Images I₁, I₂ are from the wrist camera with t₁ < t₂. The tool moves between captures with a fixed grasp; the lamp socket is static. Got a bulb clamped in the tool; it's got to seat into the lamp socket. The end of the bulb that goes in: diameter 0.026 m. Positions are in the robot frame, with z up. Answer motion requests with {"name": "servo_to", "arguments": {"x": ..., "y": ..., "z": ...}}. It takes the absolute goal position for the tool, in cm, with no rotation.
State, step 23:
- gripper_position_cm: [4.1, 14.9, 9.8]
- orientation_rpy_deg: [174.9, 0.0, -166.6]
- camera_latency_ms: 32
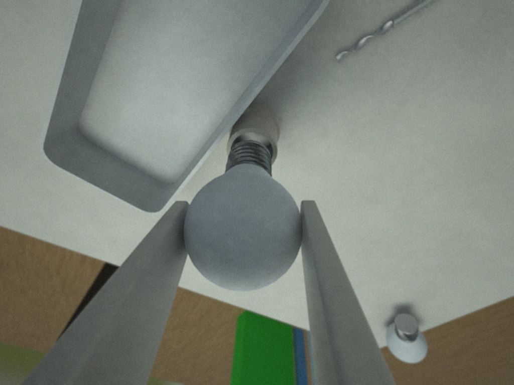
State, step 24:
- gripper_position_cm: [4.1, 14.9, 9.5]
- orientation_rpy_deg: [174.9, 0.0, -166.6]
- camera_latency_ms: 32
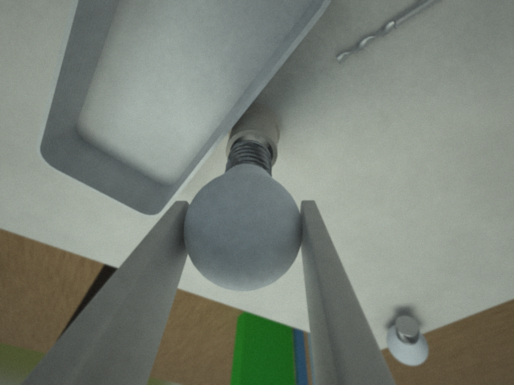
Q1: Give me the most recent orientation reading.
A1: [174.9, 0.0, -166.6]

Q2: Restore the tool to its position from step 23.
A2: {"name": "servo_to", "arguments": {"x": 4.1, "y": 14.9, "z": 9.8}}
